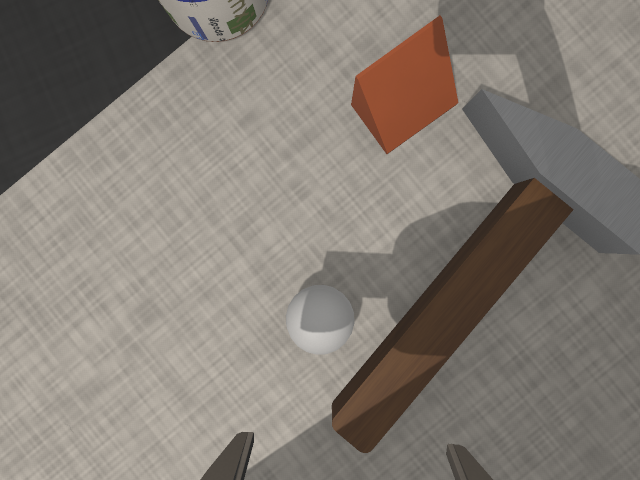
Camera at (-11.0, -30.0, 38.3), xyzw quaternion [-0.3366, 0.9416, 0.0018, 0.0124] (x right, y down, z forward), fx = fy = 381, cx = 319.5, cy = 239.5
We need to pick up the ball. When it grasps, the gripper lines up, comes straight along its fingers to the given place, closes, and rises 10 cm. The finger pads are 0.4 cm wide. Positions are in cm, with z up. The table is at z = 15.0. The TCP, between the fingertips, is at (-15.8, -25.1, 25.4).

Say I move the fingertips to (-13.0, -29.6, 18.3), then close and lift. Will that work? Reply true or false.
false
